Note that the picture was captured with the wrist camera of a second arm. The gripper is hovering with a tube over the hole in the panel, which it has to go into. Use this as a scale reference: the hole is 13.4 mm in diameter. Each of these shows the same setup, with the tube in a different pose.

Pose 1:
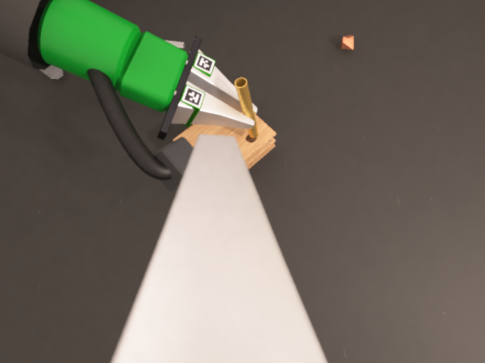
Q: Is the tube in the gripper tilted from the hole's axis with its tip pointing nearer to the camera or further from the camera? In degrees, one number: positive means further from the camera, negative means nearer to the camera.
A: -2.7
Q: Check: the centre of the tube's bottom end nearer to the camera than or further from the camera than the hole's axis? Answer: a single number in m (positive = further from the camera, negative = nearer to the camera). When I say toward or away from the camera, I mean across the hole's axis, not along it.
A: -0.0027
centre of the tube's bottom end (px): (253, 133)
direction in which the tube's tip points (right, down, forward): [0.13, 0.42, 0.90]

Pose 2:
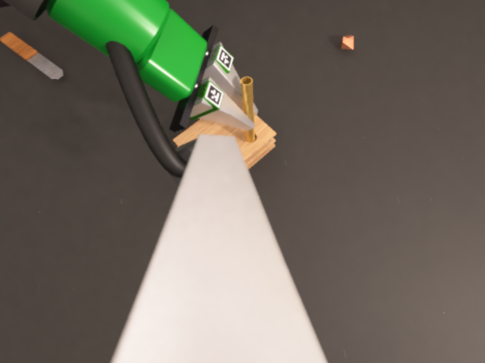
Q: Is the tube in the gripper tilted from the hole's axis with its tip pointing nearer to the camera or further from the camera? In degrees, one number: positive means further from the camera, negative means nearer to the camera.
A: -10.2
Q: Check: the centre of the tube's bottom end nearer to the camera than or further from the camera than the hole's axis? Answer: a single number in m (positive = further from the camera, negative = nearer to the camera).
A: -0.0045
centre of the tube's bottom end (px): (250, 138)
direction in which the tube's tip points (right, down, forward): [0.03, 0.54, 0.84]

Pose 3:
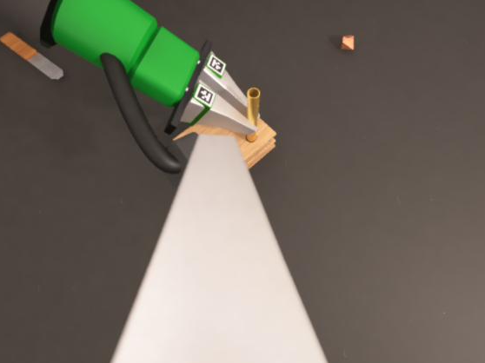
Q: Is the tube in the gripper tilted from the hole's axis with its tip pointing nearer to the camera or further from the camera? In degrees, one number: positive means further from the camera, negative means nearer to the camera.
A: 1.8
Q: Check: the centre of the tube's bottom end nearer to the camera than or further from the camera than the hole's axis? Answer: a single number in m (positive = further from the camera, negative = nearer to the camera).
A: -0.0026
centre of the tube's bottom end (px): (251, 137)
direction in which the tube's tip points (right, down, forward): [-0.04, 0.36, 0.93]

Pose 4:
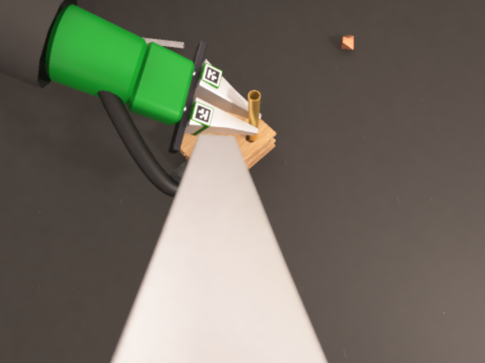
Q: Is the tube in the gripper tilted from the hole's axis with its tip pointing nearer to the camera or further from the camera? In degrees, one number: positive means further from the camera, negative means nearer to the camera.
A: 3.3
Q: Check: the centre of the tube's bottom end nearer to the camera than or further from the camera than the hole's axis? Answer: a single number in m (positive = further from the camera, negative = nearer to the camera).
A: -0.0008
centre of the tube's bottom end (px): (253, 137)
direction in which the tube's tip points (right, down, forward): [-0.01, 0.33, 0.94]

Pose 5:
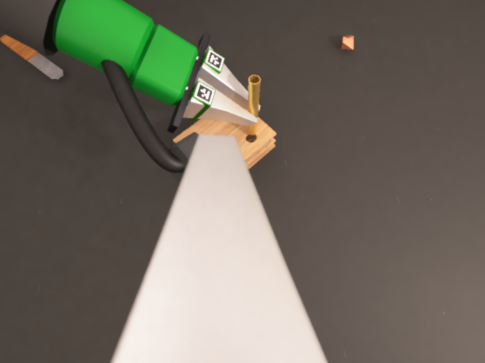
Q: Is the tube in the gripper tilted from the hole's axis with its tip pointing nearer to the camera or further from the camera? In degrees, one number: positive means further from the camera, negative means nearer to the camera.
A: -3.4
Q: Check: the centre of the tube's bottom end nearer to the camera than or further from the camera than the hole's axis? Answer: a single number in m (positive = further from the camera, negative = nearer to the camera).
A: 0.0060
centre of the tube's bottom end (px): (252, 131)
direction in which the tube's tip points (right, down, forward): [-0.03, 0.44, 0.90]

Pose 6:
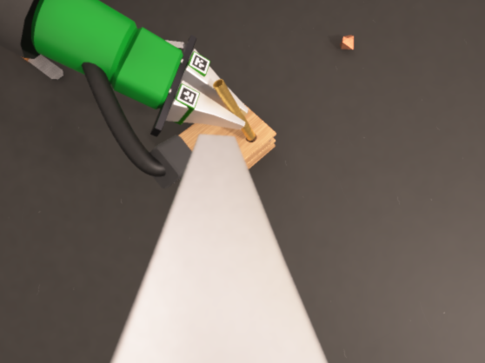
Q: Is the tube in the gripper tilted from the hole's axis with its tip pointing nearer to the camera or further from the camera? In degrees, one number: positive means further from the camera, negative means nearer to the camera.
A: -10.4
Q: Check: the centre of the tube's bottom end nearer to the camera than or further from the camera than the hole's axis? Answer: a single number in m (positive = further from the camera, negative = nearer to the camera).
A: -0.0018
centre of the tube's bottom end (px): (250, 136)
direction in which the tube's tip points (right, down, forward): [0.35, 0.49, 0.80]

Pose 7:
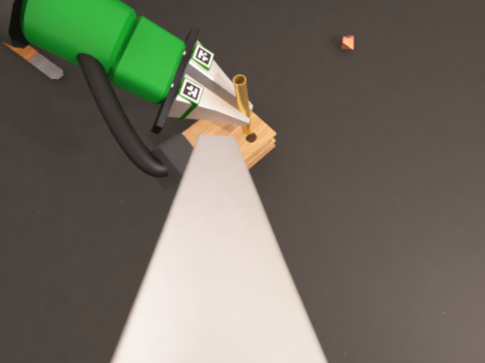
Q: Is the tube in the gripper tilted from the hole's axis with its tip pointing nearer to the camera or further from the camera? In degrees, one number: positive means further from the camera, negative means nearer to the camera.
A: -0.2
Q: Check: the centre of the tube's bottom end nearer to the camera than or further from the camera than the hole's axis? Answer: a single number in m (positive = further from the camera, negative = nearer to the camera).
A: -0.0005
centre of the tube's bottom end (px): (247, 130)
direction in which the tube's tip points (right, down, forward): [0.05, 0.39, 0.92]

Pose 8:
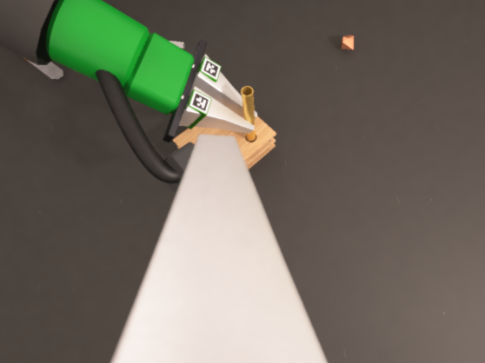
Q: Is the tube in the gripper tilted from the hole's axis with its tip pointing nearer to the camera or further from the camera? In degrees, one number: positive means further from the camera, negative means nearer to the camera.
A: 0.0
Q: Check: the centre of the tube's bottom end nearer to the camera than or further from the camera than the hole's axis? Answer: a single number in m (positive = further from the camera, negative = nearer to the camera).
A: 0.0000
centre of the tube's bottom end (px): (251, 136)
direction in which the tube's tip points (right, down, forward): [0.03, 0.39, 0.92]
